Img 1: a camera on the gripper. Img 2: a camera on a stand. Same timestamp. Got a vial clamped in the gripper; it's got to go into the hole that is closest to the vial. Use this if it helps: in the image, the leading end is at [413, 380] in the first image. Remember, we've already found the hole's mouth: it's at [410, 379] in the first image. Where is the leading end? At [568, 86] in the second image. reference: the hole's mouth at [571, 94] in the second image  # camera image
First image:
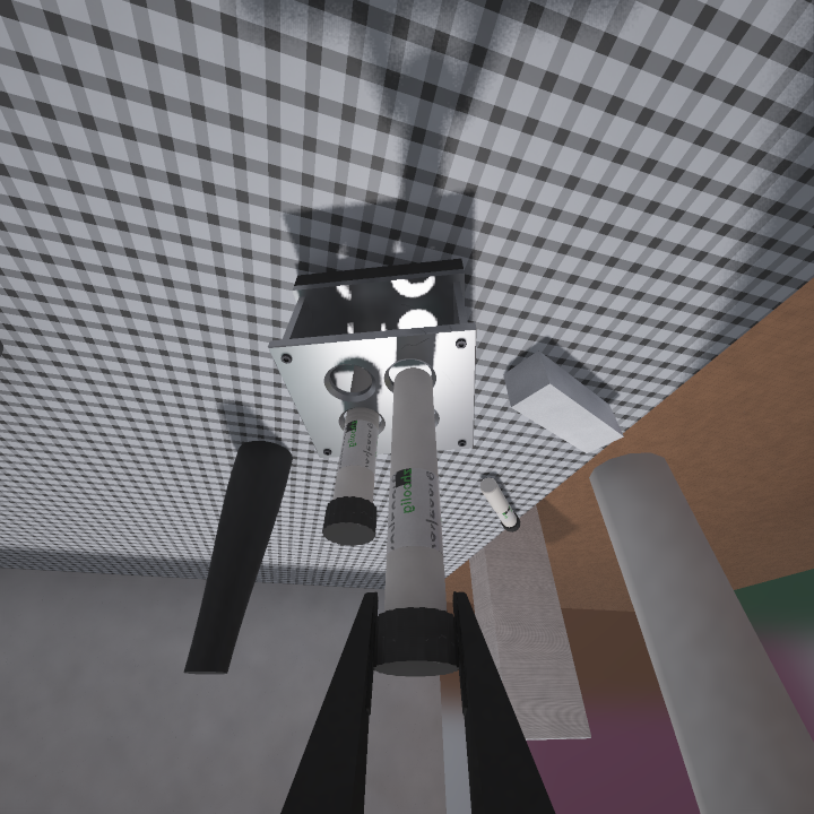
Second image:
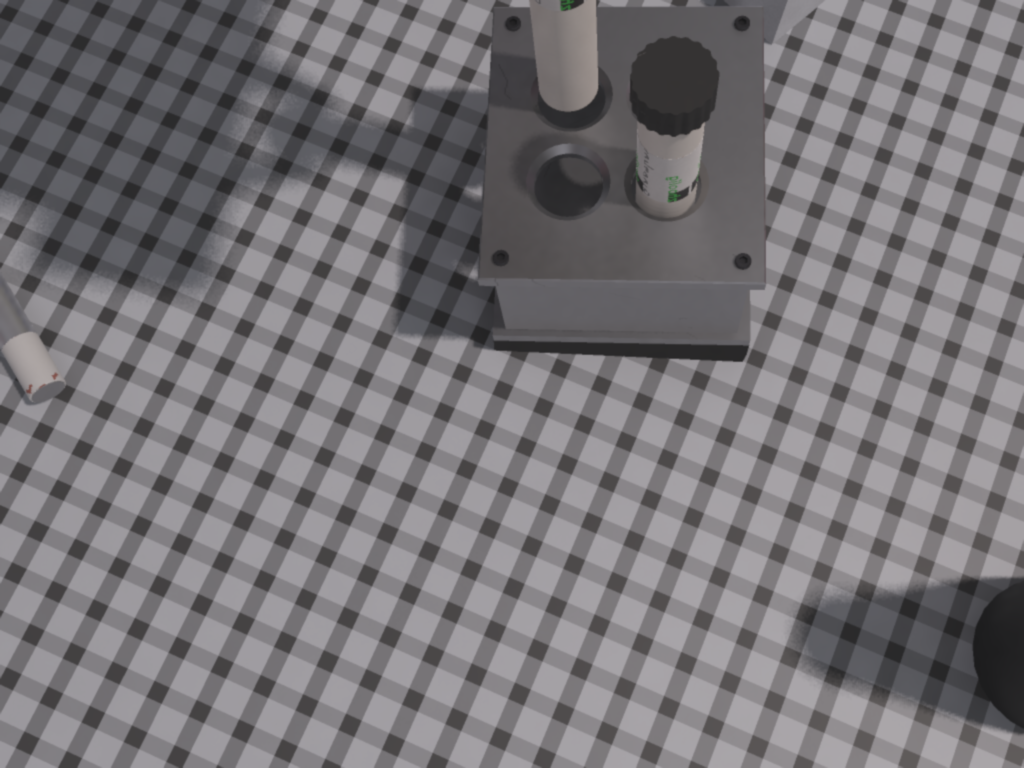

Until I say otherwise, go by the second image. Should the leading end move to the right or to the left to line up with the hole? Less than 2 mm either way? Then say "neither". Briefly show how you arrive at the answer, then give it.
Leading end at [568, 86], hole at [571, 94]
Gap along the axis ≈ 1.7 mm
Pushed straight in, it lands at [568, 90]
Its miss has a component of 2.3 px to the left
Scale that way ≈ 3.97 px/mm
Offset = 2.3 / 3.97 = 0.6 mm
=> neither
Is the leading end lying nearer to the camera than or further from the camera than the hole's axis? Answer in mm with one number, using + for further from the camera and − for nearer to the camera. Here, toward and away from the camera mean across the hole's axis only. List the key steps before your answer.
The second image: leading end at [568, 86], hole at [571, 94]
The first image: leading end at [413, 380], hole at [410, 379]
Let g be the gap along the axis, d the offset away from the second image's camera, and s the offset to the right in the second image
s ≈ -0.6 mm
In the second image it looks 1.9 mm out along the axis: 0.49 g + 0.87 d = 1.9
In the first image it looks 0.5 mm out along the axis: 0.67 g - 0.15 d + 0.73 s = 0.5
Solving: g = 1.7 mm, d = 1.2 mm
=> 1.2
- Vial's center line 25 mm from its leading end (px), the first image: [413, 429]
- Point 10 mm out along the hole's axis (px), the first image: [410, 397]
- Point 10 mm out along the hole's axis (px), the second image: [570, 74]
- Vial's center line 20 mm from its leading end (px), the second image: [565, 44]
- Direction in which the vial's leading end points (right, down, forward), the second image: [0.08, 0.30, 0.95]
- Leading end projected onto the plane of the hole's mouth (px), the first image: [413, 377]
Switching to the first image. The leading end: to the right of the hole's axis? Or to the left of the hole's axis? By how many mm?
1.1 mm right
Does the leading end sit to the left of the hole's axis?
No
